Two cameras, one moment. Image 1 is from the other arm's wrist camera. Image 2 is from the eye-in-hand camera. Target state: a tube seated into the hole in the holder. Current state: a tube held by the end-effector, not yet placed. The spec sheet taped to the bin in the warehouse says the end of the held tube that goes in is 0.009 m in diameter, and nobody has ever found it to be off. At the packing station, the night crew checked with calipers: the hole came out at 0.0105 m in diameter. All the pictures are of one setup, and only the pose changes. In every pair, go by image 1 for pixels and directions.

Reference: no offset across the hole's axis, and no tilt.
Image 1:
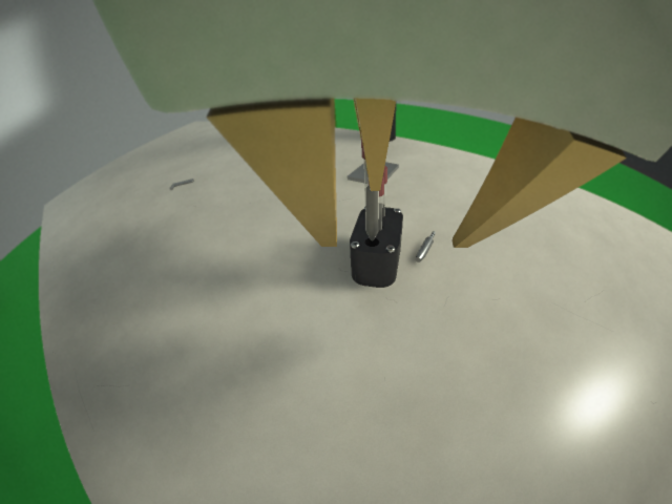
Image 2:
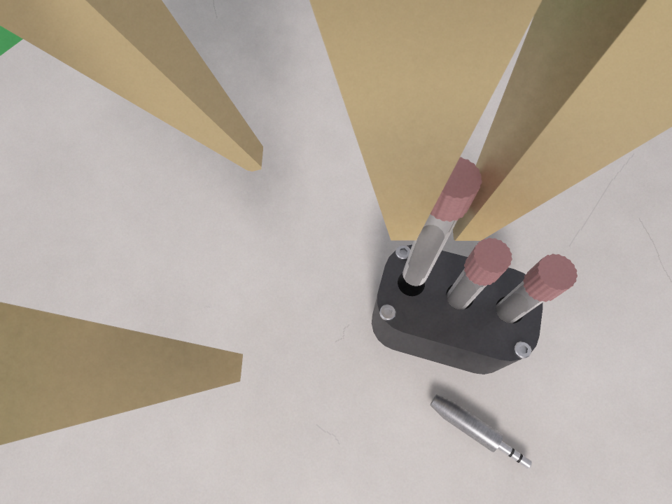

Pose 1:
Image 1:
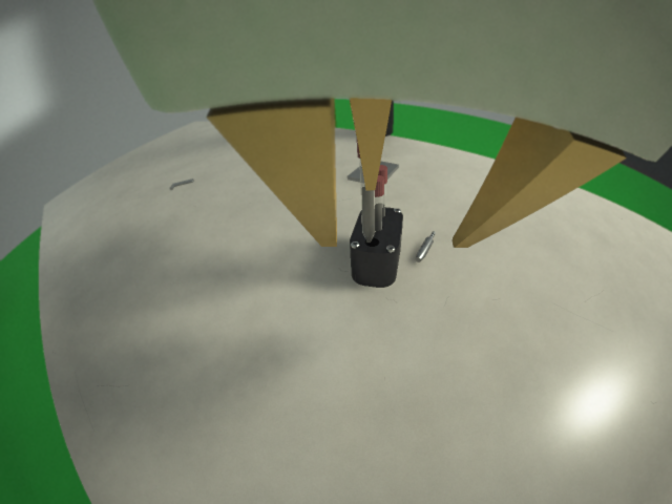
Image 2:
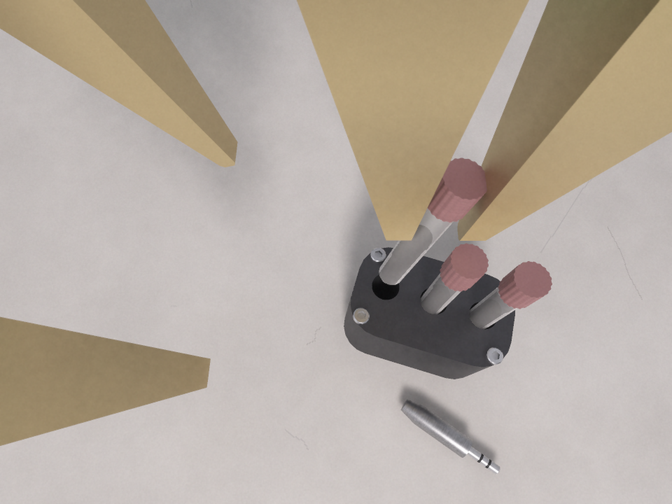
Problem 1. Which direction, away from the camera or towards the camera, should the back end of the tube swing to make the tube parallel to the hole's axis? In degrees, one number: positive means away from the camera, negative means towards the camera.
-5
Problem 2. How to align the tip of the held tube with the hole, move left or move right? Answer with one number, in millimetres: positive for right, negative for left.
2.4

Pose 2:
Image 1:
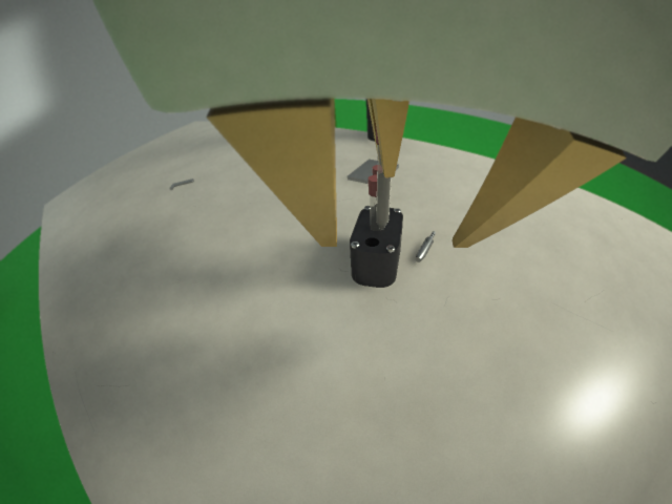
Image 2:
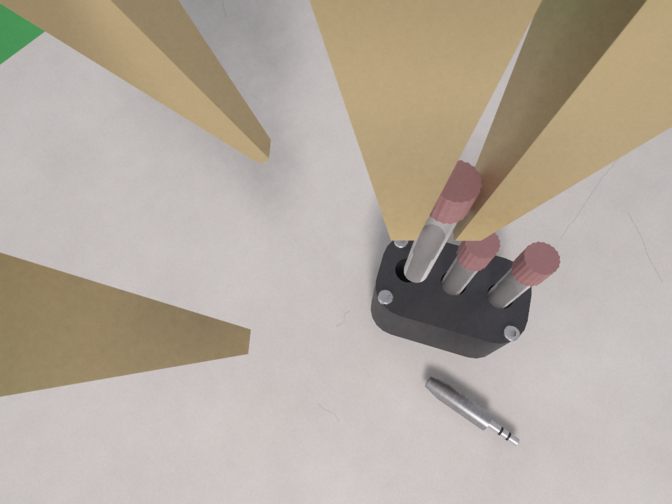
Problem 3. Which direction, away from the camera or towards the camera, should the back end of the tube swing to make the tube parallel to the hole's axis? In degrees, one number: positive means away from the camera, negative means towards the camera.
0
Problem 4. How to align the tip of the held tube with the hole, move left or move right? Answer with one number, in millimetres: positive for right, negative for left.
-6.7

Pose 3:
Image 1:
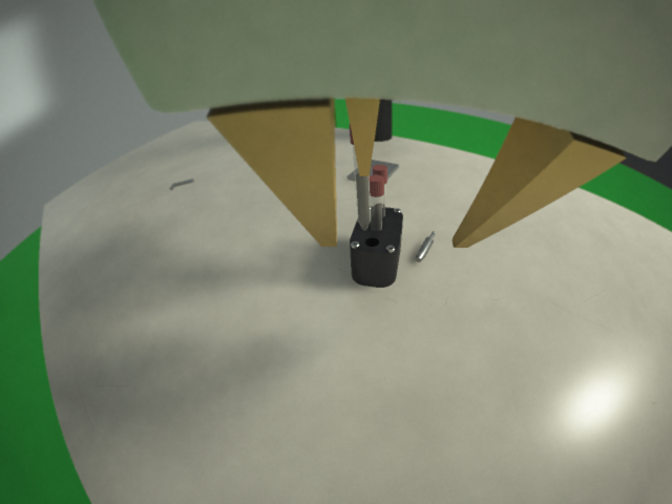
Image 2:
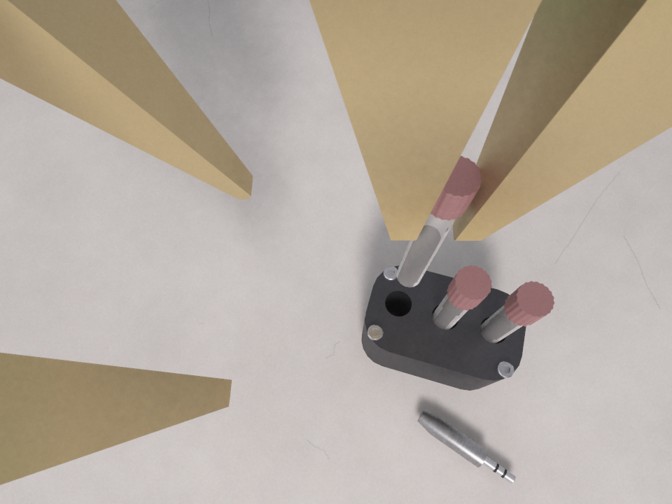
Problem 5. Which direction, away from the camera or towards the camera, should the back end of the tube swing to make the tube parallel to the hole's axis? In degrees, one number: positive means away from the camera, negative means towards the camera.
-2
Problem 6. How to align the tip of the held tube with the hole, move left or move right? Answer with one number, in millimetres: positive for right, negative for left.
5.2
